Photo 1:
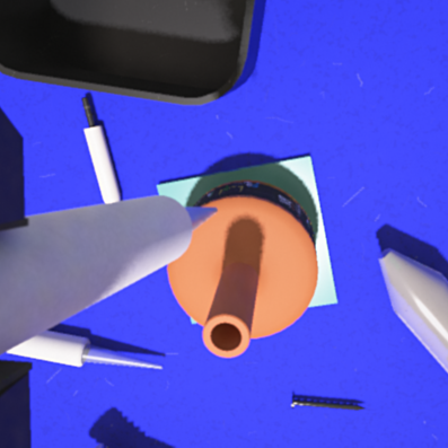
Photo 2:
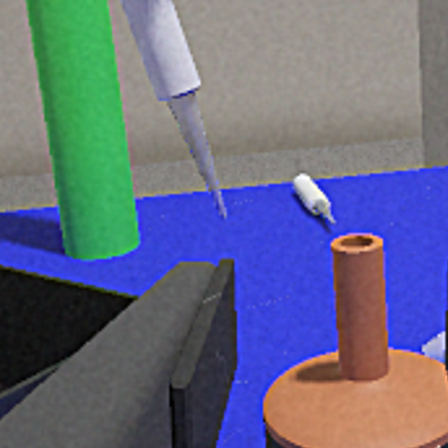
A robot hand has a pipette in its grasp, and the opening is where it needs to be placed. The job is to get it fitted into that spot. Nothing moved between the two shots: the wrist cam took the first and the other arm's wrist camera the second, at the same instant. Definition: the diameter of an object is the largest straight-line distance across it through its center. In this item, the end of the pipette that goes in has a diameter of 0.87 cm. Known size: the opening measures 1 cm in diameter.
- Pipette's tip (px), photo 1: (214, 210)
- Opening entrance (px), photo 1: (226, 336)
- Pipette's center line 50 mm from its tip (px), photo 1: (140, 235)
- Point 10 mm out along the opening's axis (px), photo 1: (221, 355)
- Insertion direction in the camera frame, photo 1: [0.10, -0.23, 0.97]
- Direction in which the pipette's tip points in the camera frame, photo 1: [0.22, -0.03, 0.98]
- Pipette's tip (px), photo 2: (224, 217)
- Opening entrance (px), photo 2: (356, 241)
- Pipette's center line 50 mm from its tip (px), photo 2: (167, 61)
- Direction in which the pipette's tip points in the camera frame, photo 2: [0.29, 0.92, 0.27]
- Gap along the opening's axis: 4.9 mm
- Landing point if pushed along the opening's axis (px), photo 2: (225, 232)
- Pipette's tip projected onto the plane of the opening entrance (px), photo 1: (217, 205)

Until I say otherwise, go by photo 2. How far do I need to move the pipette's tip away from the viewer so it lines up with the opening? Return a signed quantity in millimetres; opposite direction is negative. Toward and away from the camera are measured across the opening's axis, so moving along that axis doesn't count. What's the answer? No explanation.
-18.6

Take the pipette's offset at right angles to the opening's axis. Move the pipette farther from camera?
No

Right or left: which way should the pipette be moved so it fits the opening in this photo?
right

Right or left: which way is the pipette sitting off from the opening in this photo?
left

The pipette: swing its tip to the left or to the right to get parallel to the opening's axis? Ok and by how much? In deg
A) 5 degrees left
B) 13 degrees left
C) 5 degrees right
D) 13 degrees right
B

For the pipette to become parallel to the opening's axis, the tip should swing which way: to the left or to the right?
Left

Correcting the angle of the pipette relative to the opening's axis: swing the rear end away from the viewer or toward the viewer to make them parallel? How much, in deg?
0 degrees
